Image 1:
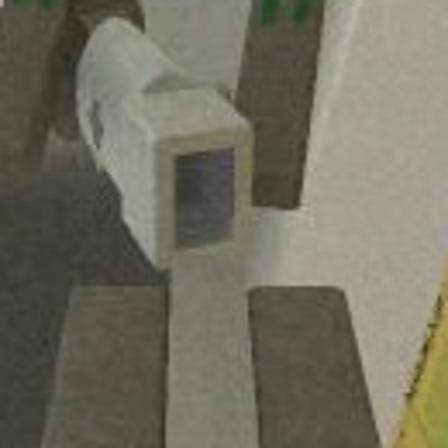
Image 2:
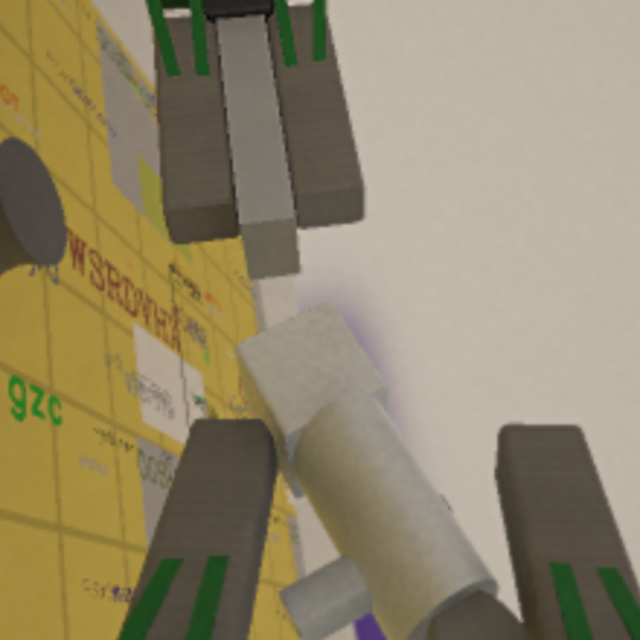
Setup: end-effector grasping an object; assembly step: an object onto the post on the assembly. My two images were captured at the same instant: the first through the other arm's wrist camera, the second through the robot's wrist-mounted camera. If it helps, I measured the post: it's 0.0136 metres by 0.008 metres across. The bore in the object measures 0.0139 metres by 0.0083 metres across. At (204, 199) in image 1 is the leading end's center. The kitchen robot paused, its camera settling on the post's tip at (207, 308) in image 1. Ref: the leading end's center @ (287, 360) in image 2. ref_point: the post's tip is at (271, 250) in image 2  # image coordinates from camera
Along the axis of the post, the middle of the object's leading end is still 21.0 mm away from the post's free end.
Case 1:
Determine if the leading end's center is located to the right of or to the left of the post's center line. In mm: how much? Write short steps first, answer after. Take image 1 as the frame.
Leading end at (204, 199), post at (207, 308)
Gap along the axis ≈ 21.0 mm
Pushed straight on, it lands at (206, 284)
Its miss has a component of 0.5 px to the left
Scale that way ≈ 8.81 px/mm
Offset = 0.5 / 8.81 = 0.1 mm
Answer: left, 0.1 mm

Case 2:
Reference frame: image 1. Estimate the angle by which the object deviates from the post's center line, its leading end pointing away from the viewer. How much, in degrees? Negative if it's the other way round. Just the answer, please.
1

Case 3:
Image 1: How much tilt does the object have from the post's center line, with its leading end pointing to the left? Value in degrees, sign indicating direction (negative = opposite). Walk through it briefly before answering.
Leading end at (204, 199)
50 mm back along its center line: (98, 70)
If it were straight, that would be at (201, 65)
The difference has a component of 102.8 px to the left
At about 5.88 px/mm, that's 102.8 / 5.88 = 17.5 mm
Its rear end leans asin(17.5 / 50) = 20° that way, so its leading end points to the right
Answer: -20
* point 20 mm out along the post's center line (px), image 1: (205, 224)
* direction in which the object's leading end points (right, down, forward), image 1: [0.35, 0.40, -0.85]
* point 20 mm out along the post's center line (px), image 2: (287, 366)
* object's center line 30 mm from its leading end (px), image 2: (404, 552)
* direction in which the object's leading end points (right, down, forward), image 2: [-0.50, -0.72, 0.48]
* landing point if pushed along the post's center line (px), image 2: (270, 236)
